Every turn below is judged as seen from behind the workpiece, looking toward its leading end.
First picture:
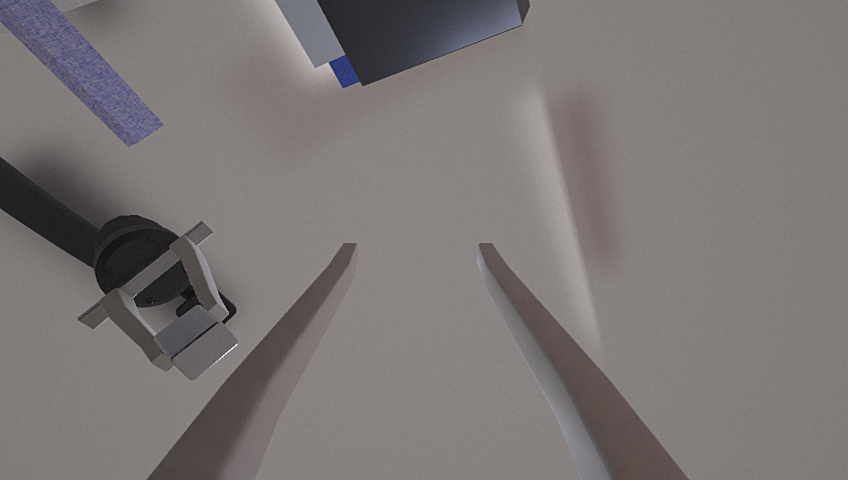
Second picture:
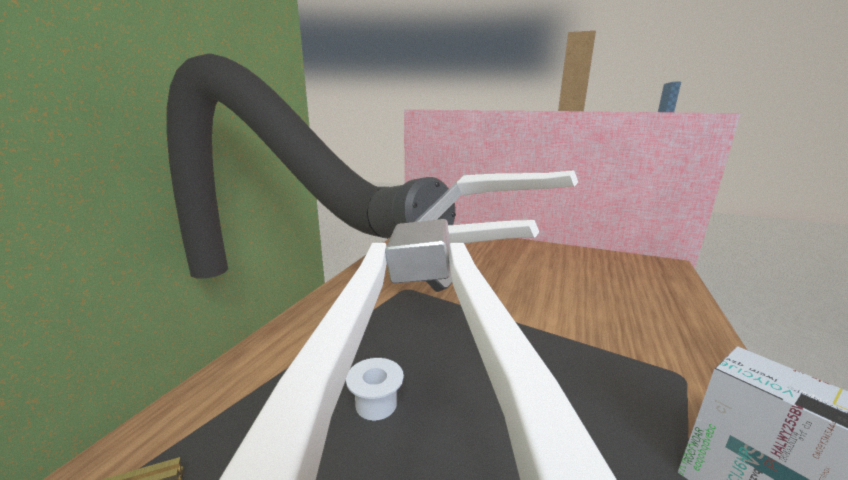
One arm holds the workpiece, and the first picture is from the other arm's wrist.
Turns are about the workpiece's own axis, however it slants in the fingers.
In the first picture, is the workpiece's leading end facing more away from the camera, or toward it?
toward

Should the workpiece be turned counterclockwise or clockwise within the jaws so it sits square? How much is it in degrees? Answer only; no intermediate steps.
clockwise, 8.3 degrees

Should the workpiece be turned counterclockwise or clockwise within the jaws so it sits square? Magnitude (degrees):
clockwise, 8.3 degrees
